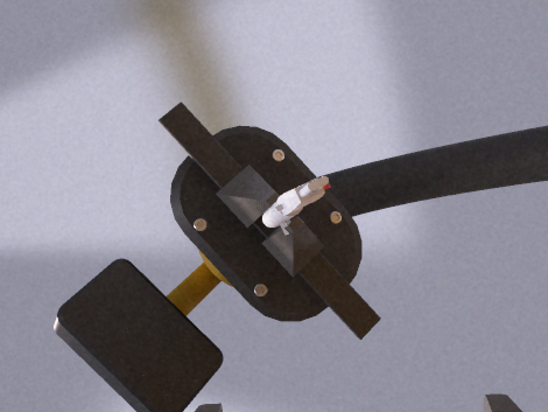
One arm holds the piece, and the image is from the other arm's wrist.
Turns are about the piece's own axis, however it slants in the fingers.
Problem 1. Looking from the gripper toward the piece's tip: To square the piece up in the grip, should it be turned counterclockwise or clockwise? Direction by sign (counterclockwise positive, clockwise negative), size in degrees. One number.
-16.8
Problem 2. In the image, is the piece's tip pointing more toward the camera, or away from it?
toward
